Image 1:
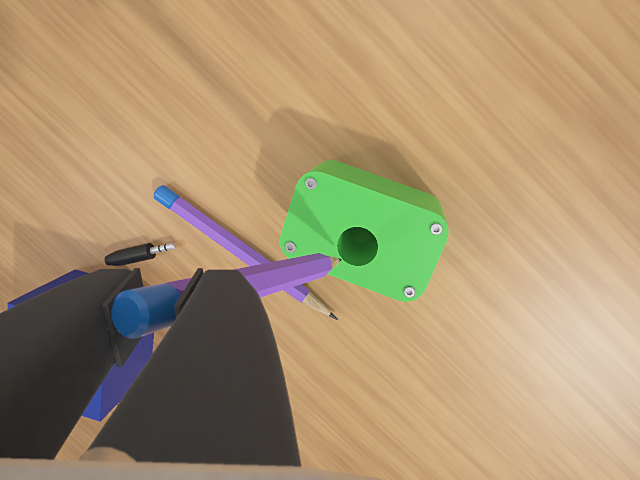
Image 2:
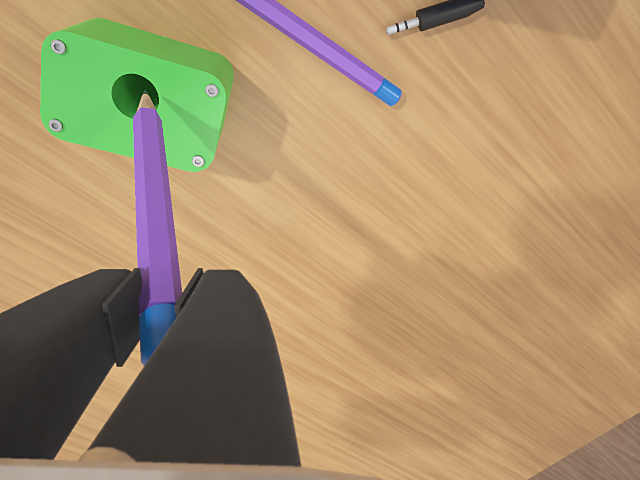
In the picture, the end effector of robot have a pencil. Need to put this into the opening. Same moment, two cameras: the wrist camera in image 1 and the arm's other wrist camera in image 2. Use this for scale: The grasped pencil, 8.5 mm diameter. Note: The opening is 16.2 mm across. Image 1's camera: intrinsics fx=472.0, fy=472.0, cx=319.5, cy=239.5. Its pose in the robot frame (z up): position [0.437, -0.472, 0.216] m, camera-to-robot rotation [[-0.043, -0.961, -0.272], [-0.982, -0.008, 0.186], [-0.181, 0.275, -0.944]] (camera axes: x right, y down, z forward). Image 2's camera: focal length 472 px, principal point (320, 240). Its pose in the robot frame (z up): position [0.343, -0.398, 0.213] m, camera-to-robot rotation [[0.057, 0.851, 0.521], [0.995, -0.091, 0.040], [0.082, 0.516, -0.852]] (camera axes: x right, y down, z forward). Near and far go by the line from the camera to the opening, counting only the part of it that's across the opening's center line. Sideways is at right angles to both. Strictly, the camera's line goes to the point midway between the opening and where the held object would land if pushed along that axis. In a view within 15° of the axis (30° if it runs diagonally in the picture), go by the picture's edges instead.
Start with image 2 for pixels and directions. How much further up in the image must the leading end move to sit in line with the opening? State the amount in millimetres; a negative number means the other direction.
-3.7

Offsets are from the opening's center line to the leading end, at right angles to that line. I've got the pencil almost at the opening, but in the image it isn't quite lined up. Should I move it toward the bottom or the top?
bottom

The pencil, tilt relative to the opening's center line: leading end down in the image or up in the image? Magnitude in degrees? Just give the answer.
up, 12°

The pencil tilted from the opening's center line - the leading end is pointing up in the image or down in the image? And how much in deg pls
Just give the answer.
up, 12°

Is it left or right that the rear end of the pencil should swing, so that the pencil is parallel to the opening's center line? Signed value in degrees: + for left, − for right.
12

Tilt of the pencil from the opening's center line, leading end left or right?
left

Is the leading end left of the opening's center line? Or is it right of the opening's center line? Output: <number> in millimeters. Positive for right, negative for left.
5.7

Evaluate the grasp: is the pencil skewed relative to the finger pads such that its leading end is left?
yes
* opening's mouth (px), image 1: (357, 246)
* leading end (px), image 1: (340, 259)
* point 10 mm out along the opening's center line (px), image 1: (354, 254)
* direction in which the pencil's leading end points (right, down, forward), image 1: [0.38, -0.05, 0.92]
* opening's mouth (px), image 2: (135, 97)
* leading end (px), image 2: (145, 90)
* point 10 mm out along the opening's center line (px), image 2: (128, 104)
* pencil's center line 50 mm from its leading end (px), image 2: (151, 174)
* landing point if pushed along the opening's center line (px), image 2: (149, 86)
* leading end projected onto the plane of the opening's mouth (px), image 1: (342, 254)

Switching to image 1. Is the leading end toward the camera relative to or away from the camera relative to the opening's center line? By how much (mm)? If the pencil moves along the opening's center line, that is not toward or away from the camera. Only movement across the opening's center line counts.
away, 5.4 mm

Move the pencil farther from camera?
No
